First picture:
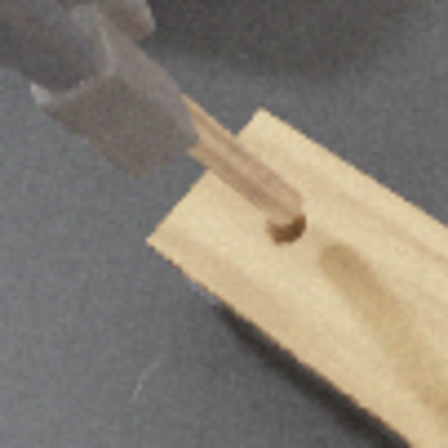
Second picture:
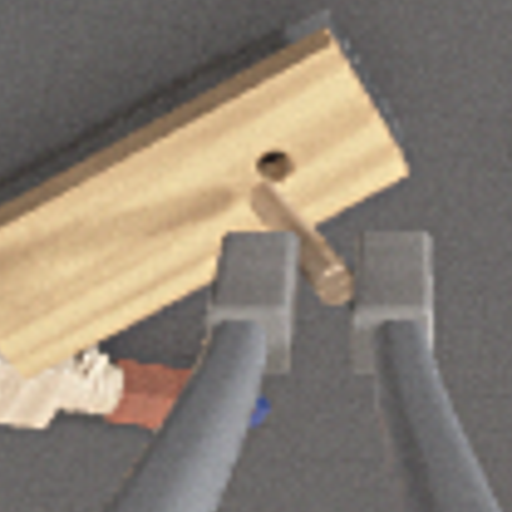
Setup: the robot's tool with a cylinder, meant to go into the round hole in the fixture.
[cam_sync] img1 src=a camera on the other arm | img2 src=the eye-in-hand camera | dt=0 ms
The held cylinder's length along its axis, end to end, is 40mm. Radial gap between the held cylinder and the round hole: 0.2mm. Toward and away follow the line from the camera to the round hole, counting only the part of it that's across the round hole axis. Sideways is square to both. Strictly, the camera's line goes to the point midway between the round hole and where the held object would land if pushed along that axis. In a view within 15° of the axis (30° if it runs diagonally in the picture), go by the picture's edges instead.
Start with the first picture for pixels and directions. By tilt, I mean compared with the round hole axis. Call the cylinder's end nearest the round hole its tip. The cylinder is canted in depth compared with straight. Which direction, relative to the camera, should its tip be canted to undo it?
Away from the camera

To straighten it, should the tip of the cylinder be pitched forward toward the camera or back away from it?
The tip should be pitched back away from the camera.

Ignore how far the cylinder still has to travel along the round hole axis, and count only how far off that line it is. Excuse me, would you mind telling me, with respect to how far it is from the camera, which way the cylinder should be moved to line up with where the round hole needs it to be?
Farther from the camera

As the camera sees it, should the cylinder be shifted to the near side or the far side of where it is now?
the far side

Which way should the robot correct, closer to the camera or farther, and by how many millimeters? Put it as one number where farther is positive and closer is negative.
+2.3 mm

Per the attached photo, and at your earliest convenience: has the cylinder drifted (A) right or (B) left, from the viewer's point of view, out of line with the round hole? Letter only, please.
A

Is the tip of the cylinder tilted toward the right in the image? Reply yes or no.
yes
